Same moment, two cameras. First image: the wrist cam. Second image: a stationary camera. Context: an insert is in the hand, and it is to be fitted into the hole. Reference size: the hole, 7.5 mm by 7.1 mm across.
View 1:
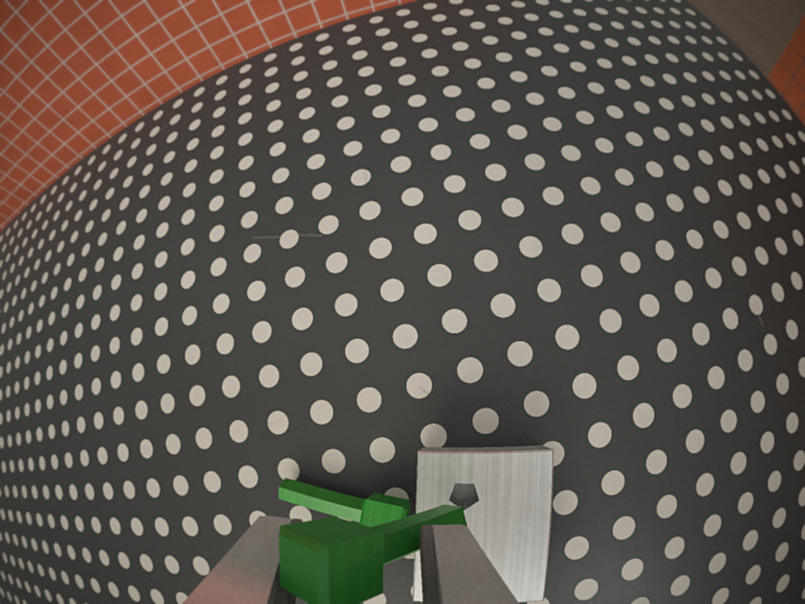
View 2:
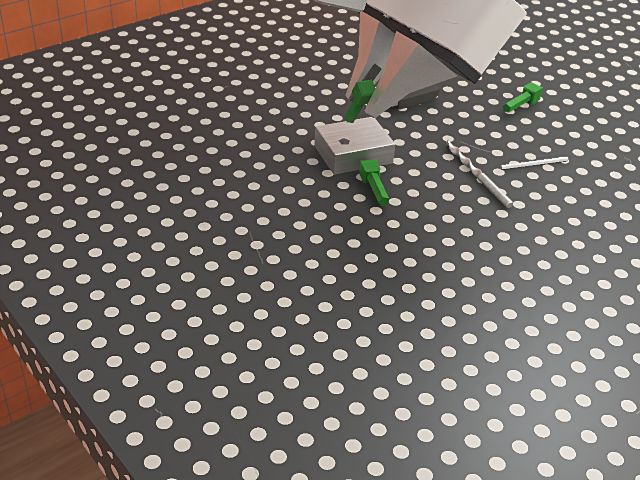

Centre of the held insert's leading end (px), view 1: (452, 519)
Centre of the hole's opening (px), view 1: (464, 495)
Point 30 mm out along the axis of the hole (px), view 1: (463, 529)
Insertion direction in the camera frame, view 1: [0.16, 0.31, 0.94]
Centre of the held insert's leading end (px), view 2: (349, 118)
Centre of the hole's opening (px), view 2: (344, 141)
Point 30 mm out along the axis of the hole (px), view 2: (348, 100)
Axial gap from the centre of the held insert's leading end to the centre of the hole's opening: 18.1 mm
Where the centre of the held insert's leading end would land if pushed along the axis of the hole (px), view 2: (347, 142)
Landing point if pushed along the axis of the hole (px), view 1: (455, 500)

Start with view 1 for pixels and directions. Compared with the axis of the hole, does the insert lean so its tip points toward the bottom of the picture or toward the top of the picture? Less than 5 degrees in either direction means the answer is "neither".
neither

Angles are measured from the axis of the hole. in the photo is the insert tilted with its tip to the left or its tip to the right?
right

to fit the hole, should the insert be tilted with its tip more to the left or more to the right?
left

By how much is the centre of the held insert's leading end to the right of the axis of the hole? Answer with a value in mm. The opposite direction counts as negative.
-2.2

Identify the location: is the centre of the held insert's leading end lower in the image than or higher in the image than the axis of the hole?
Lower

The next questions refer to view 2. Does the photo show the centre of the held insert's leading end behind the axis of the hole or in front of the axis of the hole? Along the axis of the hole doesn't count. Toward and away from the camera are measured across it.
In front

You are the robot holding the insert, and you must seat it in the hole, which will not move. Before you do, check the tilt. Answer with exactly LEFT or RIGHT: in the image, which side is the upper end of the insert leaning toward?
RIGHT
